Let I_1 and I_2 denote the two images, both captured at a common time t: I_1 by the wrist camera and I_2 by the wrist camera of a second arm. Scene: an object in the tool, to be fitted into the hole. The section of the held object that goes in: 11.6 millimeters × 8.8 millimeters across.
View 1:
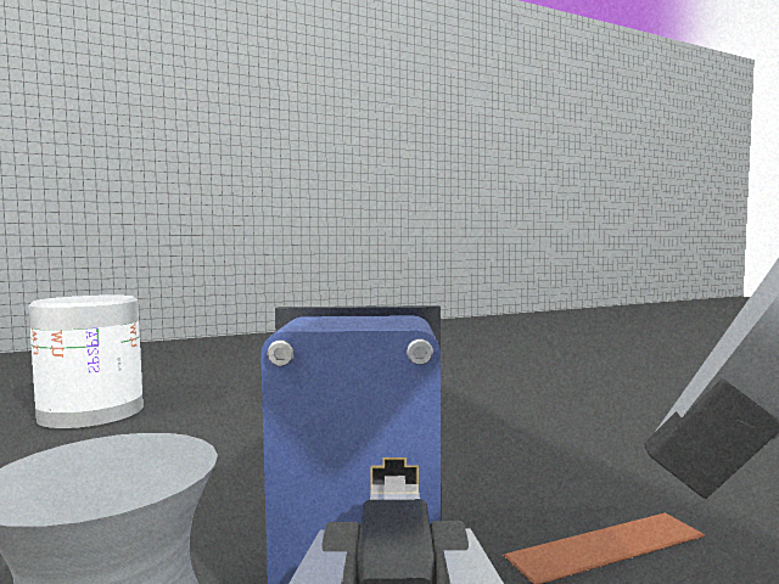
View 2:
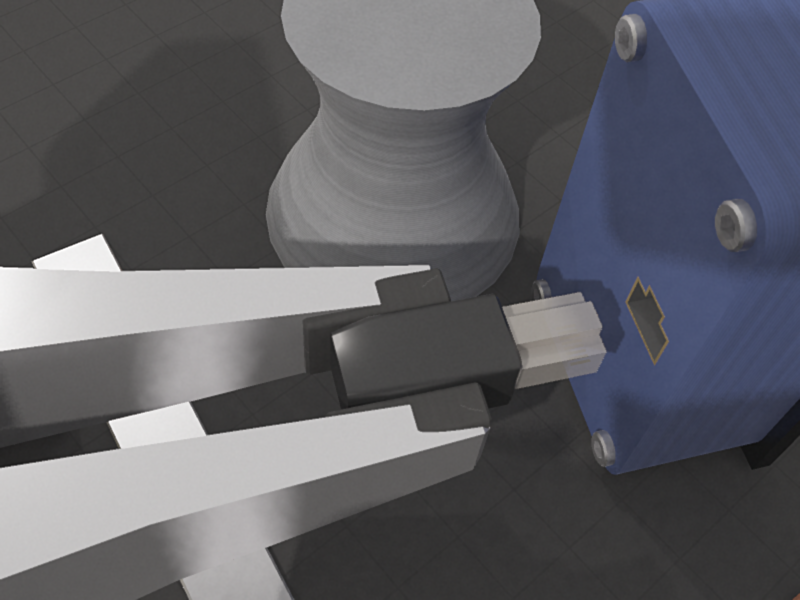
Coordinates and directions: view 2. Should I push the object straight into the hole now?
Yes. It's lined up and straight, so push it straight in.
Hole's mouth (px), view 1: (394, 479)
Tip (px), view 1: (394, 496)
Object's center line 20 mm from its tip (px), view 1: (395, 540)
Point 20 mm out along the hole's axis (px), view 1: (395, 517)
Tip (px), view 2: (590, 331)
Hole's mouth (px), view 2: (646, 320)
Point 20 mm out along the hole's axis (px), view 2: (533, 343)
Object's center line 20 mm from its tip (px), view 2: (473, 354)
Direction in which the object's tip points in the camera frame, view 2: [0.97, -0.18, 0.19]
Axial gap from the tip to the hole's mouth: 10.1 mm
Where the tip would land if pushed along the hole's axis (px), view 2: (646, 320)
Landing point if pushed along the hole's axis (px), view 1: (394, 479)

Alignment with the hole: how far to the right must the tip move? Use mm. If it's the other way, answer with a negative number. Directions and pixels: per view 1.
0.0
